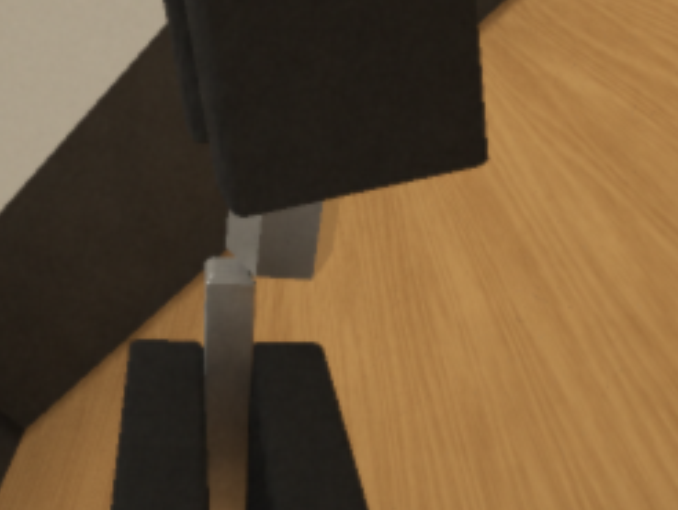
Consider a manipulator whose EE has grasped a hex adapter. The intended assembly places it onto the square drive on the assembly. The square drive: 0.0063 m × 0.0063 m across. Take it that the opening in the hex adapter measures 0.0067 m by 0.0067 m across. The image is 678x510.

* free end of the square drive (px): (230, 265)
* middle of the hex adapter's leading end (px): (278, 251)
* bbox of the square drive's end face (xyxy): [209, 255, 251, 275]
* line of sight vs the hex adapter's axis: 56 degrees
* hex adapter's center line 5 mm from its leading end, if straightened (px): (280, 216)
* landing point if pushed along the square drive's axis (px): (278, 265)
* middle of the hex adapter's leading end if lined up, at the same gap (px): (230, 251)
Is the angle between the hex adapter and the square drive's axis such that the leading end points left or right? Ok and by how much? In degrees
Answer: left, 3 degrees
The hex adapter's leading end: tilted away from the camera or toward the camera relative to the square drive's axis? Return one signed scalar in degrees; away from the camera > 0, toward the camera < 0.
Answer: +8
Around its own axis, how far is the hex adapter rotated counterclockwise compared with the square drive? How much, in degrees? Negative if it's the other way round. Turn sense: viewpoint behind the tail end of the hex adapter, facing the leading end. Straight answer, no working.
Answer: -1
